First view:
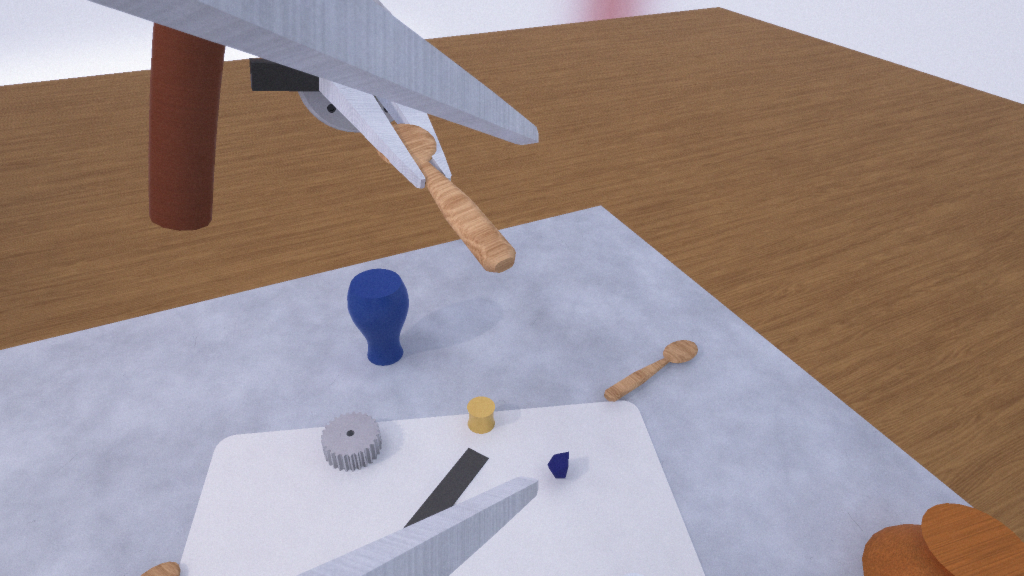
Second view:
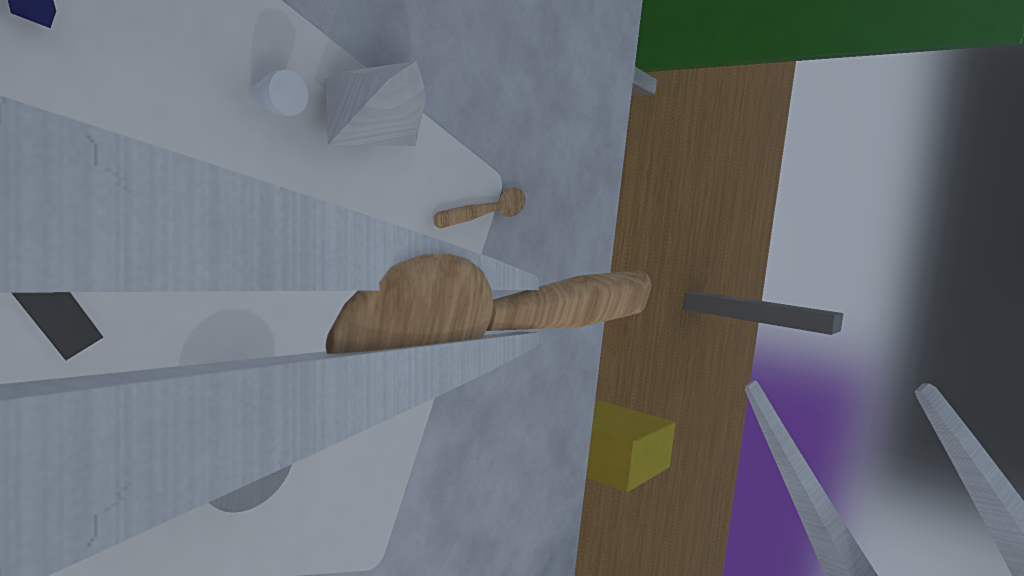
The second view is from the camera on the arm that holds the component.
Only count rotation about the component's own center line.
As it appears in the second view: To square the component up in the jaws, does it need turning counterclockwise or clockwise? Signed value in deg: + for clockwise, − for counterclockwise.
-20

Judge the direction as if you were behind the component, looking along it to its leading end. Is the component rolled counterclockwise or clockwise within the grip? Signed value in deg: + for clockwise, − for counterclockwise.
20

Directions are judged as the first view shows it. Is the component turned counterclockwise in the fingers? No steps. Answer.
yes
